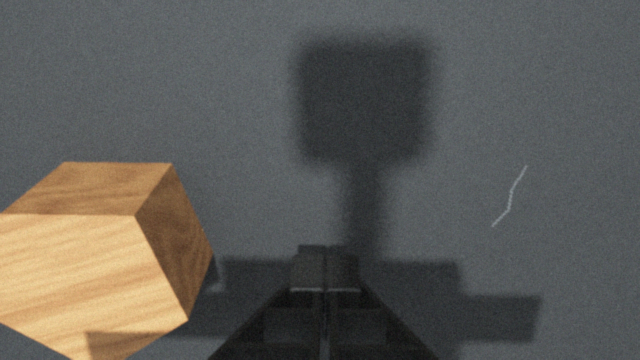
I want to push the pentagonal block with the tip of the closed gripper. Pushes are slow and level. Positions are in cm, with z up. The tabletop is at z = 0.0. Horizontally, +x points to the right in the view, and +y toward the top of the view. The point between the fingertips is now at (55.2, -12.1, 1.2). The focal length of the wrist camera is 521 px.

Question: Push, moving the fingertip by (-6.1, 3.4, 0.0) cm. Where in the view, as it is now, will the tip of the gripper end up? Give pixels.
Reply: (109, 178)

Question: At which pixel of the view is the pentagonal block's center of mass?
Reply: (108, 256)

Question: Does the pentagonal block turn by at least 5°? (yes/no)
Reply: yes
